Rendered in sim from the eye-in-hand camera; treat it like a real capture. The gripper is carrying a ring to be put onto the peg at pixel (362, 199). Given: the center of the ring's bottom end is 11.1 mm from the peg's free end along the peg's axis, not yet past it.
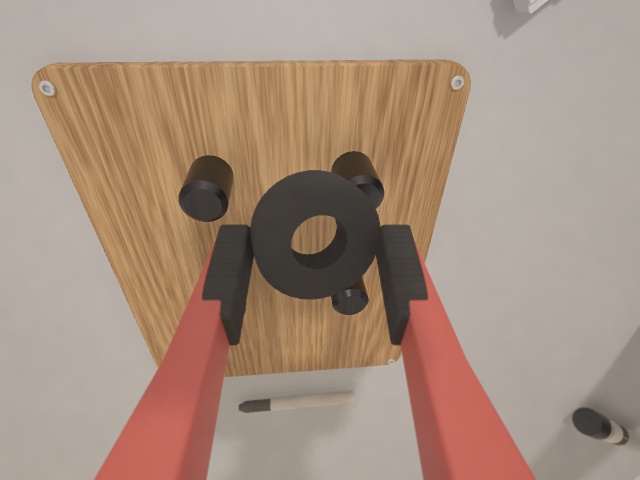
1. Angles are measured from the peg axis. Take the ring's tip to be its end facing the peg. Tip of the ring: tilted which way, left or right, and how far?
13° to the left
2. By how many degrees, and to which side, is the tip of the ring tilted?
13° to the left
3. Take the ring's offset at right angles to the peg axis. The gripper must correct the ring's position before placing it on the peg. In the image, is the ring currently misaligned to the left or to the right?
To the left
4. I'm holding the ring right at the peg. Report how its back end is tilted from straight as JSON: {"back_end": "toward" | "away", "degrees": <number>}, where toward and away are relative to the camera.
{"back_end": "toward", "degrees": 11}
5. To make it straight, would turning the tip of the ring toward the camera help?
Yes
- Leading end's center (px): (310, 229)
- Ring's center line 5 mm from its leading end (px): (315, 236)
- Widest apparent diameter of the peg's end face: 36 px
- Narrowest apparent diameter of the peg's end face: 30 px
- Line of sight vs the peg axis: 33°
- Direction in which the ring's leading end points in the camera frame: [-0.26, -0.39, 0.88]
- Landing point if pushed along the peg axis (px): (308, 208)
